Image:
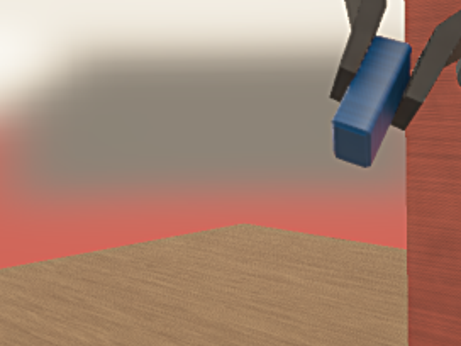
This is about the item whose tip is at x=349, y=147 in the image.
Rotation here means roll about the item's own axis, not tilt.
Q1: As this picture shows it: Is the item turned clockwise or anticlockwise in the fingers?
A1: Anticlockwise
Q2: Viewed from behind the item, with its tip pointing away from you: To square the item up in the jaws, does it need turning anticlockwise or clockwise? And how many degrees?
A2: 14° anticlockwise
